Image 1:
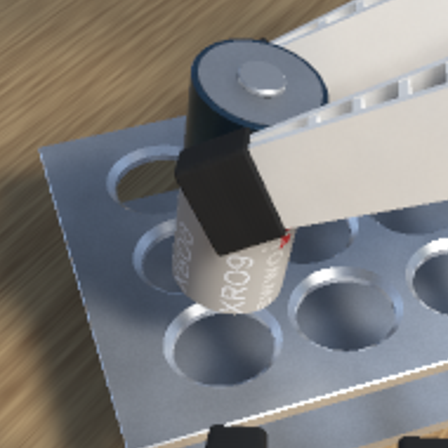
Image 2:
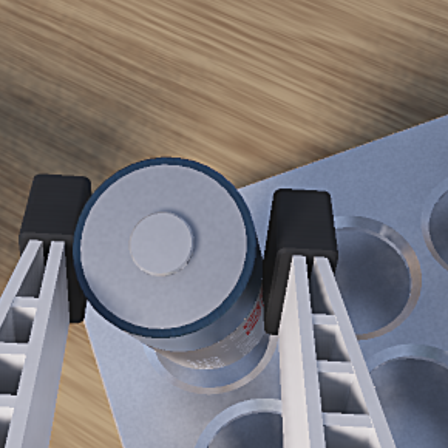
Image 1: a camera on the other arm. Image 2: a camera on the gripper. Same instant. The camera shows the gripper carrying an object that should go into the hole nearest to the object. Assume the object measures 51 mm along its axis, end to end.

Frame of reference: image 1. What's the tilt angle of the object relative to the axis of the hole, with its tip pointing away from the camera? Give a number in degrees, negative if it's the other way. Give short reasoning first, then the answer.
If it were straight, the object would be seen about 47° from end-on
It's seen about 44° from end-on
Its top leans 47 - 44 = 3° toward the camera, so its tip points away from the camera
=> 3

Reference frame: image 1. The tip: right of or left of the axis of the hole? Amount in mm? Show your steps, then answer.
Tip at x=227, y=272, hole at x=223, y=340
Gap along the axis ≈ 22.5 mm
Pushed straight in, it lands at x=237, y=337
Its miss has a component of 14.8 px right
Scale that way ≈ 3.91 px/mm
Offset = 14.8 / 3.91 = 3.8 mm
=> right, 3.8 mm

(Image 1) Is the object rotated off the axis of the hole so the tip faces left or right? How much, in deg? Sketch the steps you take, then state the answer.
Tip at x=227, y=272
50 mm back along its center line: x=261, y=82
If it were straight, that would be at x=198, y=70
The difference has a component of 60.5 px right
At about 5.39 px/mm, that's 60.5 / 5.39 = 11.2 mm
Its top leans asin(11.2 / 50) = 13° that way, so its tip points left
=> left, 13°
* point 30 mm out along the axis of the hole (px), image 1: x=207, y=250
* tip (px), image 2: x=205, y=302
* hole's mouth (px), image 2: x=209, y=327
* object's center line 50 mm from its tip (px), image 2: x=162, y=245
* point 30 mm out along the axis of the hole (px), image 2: x=196, y=269
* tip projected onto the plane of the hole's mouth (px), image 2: x=214, y=342
